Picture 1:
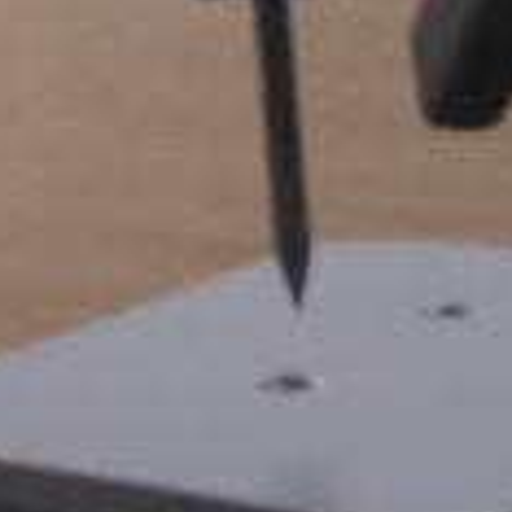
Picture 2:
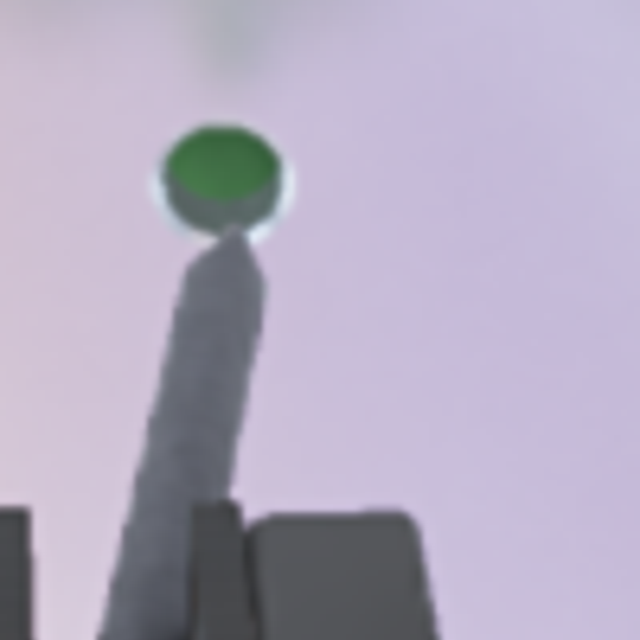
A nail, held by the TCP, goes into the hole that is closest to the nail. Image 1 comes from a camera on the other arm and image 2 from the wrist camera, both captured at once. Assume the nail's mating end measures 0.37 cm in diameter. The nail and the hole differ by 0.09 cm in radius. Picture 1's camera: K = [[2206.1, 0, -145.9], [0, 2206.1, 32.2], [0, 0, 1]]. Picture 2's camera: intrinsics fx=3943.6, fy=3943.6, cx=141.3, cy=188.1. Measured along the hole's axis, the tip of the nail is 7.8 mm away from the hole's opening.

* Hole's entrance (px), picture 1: (288, 383)
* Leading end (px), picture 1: (298, 309)
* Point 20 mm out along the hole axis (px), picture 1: (280, 189)
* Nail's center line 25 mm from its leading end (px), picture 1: (276, 63)
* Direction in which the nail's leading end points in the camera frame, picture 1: [0.09, 1.00, 0.00]
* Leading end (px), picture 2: (237, 228)
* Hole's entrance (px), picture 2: (222, 184)
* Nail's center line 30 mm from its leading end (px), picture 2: (157, 605)
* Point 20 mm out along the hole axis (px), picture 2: (217, 383)
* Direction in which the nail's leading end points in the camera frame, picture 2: [0.12, -0.45, 0.89]
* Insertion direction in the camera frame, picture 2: [0.03, -0.40, 0.91]
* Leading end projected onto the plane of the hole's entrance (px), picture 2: (238, 157)
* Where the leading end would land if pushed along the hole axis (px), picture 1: (301, 384)
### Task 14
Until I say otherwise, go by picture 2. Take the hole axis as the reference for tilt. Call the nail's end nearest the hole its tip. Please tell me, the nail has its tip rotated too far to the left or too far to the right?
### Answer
Too far to the right.
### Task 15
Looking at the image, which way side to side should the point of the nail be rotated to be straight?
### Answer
Left
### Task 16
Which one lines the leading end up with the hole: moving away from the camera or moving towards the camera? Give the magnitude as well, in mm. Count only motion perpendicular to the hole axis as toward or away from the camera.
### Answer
Away, 1 mm
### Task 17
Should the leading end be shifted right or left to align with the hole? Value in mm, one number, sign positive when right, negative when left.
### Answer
-1
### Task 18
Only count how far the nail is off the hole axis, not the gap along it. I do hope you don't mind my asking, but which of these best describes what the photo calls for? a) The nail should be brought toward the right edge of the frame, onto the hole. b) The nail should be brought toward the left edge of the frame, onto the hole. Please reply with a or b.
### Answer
b
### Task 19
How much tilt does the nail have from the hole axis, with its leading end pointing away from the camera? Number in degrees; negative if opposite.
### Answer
-3
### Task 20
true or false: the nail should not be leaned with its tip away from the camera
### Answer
false
